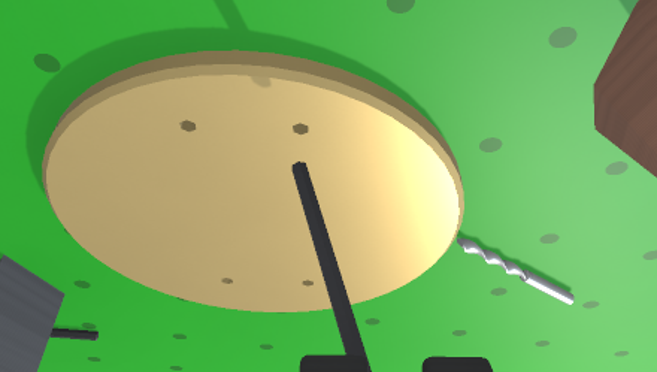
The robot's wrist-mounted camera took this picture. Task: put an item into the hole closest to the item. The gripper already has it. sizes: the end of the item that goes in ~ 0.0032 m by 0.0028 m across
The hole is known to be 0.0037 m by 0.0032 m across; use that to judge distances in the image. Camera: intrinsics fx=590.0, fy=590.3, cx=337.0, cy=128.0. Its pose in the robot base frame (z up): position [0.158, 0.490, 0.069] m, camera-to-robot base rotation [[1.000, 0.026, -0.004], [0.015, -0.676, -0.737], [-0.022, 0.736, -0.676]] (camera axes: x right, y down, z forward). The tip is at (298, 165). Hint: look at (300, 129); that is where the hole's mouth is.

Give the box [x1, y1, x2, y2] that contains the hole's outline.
[292, 123, 308, 134]
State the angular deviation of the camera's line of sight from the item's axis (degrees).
52.2
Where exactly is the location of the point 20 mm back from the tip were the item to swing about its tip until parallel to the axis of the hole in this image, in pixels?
(290, 256)
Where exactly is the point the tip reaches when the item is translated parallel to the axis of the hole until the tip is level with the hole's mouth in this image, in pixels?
(301, 127)
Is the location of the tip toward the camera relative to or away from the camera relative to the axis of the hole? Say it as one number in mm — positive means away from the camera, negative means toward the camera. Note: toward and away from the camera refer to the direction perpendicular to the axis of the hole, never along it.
-0.5
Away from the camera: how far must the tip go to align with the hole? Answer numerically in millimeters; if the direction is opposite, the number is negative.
0.5
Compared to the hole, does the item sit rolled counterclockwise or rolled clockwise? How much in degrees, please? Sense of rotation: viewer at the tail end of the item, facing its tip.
Unclear from this view: somewhere between 16.0° clockwise and 18.0° counterclockwise. I'd look again from closer, or from another side.
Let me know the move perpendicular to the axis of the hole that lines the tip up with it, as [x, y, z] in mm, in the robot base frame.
[-0.3, -0.5, 0.0]
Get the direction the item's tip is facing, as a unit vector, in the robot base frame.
[-0.29, 0.01, -0.96]
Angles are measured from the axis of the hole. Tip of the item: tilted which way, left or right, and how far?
17.0° to the left
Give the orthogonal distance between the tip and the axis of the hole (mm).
0.5
